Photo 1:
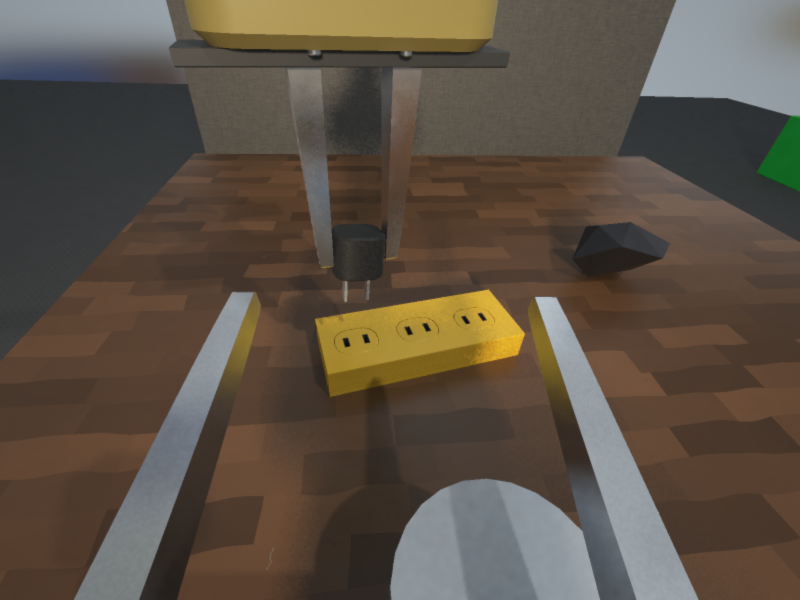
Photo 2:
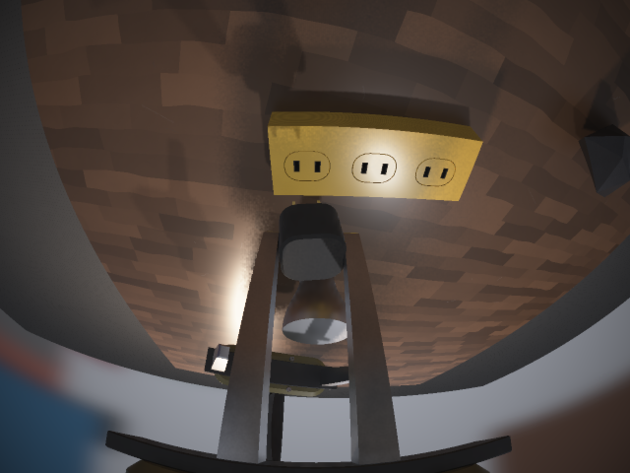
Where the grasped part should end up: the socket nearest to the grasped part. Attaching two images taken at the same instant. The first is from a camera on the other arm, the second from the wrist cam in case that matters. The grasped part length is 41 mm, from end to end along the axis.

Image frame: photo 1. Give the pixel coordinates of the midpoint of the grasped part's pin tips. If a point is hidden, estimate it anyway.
(355, 298)

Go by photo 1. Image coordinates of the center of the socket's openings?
(356, 340)

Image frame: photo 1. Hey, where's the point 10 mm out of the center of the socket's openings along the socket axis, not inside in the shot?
(355, 328)

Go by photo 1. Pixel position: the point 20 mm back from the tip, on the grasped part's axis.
(356, 266)

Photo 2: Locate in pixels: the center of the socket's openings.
(307, 166)

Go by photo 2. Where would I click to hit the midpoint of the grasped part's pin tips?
(306, 205)

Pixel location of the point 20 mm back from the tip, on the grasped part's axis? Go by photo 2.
(309, 229)

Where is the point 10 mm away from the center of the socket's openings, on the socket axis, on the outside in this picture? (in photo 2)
(306, 176)

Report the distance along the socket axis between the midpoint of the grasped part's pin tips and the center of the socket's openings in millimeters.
34 mm

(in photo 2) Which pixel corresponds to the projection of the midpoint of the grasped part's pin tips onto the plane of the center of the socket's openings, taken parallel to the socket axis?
(307, 167)

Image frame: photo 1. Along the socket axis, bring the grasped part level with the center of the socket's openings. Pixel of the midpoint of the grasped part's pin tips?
(357, 341)

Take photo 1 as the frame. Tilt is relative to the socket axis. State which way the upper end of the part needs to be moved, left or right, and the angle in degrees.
Left, 4 degrees

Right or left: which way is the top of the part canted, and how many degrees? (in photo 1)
Right, 4 degrees

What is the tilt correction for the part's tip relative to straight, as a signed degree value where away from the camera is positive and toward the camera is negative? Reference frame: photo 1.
+10°

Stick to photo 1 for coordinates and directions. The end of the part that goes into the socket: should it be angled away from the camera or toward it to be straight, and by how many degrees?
Away from the camera, 10°

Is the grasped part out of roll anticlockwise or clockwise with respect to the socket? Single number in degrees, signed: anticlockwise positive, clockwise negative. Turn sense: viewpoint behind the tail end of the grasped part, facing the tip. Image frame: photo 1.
0

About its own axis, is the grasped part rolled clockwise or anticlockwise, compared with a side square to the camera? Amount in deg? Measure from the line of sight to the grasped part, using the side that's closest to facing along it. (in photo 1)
14° anticlockwise

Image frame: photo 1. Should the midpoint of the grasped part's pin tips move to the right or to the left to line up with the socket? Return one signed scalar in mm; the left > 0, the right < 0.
0

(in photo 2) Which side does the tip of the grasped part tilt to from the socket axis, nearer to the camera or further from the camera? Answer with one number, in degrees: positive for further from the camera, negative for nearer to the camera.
9

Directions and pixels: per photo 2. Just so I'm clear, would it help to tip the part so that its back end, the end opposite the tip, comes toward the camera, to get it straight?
No
